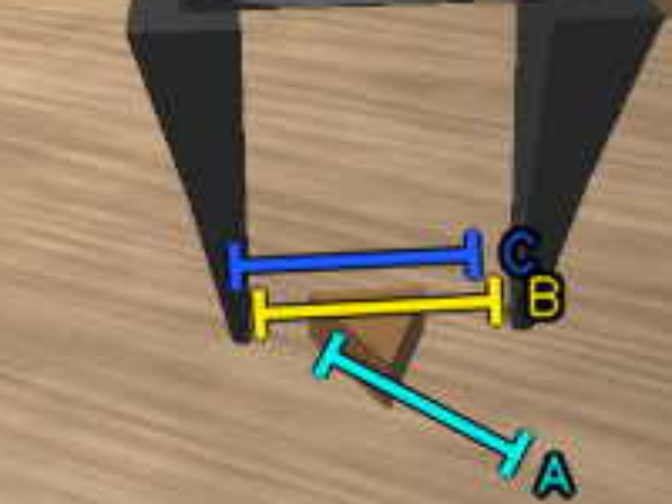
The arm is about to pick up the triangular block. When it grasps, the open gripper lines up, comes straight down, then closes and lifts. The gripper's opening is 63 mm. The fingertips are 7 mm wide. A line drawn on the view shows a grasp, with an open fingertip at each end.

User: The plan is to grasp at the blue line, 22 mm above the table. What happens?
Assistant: The fingers miss it, and close on air.
